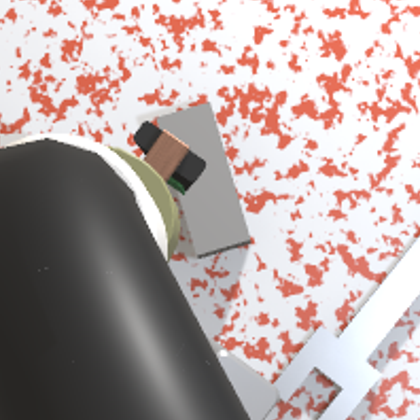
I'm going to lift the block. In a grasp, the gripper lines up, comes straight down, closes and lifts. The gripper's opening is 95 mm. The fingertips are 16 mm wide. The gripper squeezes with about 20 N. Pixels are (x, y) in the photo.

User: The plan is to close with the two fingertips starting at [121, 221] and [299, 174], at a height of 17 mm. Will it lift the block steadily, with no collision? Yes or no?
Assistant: Yes
